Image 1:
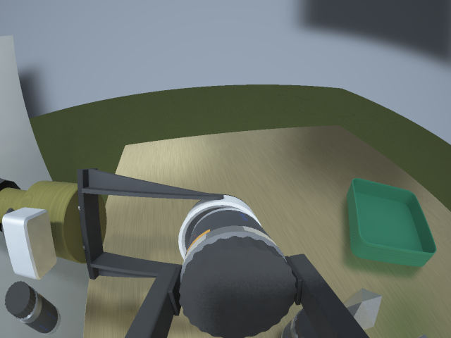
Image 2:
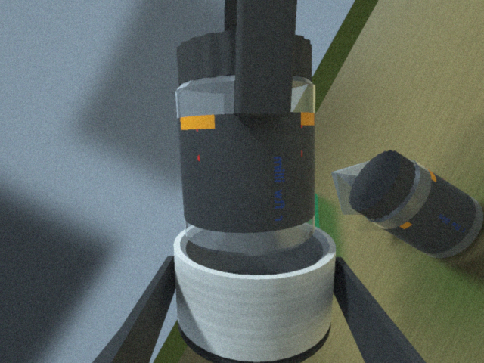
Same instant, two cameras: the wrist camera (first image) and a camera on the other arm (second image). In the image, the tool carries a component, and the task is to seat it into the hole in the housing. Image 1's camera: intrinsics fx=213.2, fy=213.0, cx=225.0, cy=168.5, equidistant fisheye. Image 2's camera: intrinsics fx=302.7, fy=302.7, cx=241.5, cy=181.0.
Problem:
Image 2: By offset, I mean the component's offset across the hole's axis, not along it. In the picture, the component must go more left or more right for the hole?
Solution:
More right
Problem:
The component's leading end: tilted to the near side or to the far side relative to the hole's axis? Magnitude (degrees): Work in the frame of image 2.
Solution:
near side, 1.8°
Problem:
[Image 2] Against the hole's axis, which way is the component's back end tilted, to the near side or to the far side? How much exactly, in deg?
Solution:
far side, 1.8°
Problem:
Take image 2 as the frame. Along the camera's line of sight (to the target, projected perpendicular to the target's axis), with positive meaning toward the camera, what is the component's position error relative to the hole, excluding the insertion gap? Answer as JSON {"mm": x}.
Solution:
{"mm": -3.8}
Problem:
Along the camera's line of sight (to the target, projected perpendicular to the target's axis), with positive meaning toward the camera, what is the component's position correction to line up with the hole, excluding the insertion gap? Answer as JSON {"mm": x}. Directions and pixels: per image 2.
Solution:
{"mm": 3.8}
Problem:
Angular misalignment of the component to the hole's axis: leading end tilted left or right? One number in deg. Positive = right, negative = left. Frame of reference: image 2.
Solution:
2.2
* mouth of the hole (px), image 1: (221, 243)
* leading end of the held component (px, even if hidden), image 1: (227, 242)
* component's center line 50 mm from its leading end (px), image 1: (234, 278)
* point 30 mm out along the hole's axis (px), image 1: (222, 263)
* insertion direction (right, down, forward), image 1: [-0.03, -0.05, 1.00]
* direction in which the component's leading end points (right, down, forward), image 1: [-0.06, -0.01, 1.00]
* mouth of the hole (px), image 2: (253, 238)
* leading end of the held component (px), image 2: (249, 231)
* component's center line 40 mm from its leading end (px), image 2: (246, 130)
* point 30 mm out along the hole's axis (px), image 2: (254, 161)
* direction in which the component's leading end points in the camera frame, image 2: [0.04, 0.99, 0.17]
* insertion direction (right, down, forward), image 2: [0.00, 0.98, 0.20]
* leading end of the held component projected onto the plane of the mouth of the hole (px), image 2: (249, 235)
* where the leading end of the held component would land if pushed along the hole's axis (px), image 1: (227, 241)
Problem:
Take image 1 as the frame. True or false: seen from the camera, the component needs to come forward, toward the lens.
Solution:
False
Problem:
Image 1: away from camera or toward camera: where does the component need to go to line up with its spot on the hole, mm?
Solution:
away from camera, 1.2 mm
